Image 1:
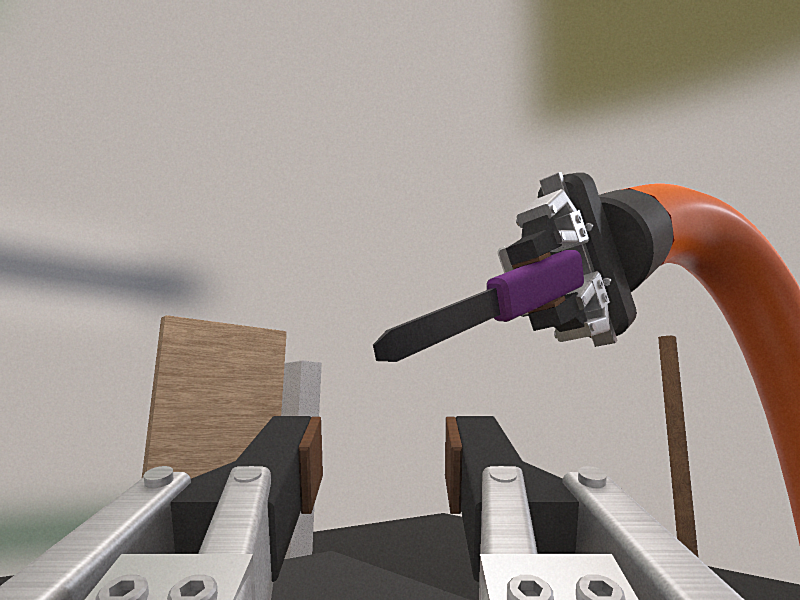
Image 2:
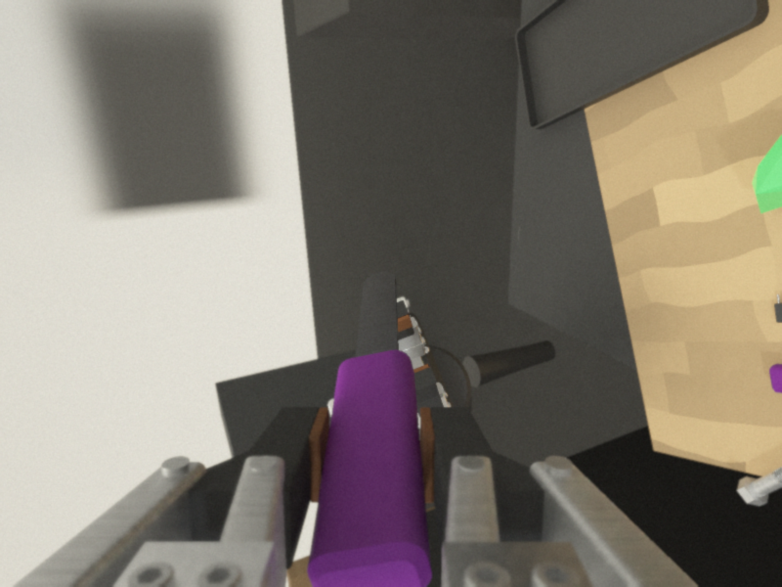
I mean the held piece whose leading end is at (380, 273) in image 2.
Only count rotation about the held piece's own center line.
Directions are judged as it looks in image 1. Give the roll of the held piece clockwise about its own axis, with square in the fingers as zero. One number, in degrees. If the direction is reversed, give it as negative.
+12
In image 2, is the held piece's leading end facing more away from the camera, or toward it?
away
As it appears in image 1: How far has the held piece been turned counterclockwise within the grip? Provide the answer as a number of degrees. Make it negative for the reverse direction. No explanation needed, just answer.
-12
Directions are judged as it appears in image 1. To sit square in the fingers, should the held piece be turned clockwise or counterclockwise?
counterclockwise
